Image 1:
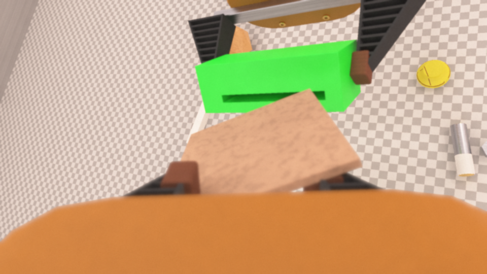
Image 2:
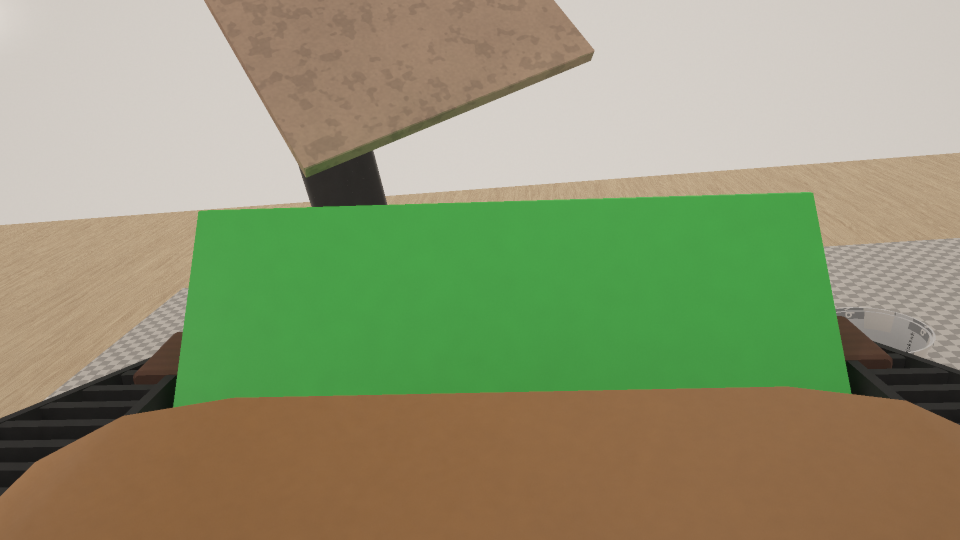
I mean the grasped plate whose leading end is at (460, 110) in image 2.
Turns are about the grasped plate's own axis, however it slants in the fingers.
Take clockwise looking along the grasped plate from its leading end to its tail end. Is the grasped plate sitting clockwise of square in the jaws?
Yes
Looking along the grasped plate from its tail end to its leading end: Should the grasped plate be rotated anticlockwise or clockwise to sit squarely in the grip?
Clockwise
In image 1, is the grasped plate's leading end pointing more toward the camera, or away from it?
Away
